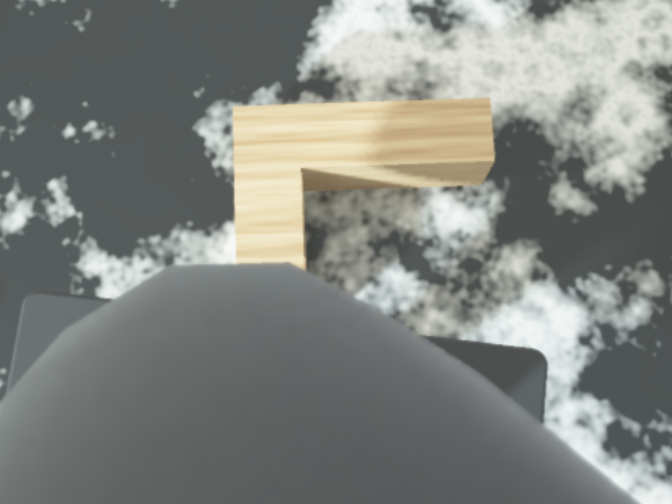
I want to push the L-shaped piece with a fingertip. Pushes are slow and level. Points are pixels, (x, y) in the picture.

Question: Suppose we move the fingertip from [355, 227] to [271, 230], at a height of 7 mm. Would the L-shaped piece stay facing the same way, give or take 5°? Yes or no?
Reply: No
